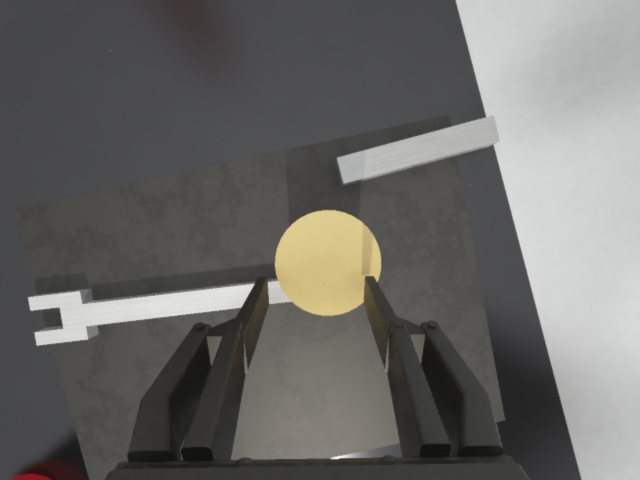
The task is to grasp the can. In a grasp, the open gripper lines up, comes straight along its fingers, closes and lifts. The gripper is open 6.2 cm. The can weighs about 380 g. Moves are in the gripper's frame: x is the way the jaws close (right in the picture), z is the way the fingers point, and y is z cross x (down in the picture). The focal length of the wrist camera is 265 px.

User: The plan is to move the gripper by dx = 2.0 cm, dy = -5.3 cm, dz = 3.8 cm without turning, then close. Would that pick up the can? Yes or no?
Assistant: No
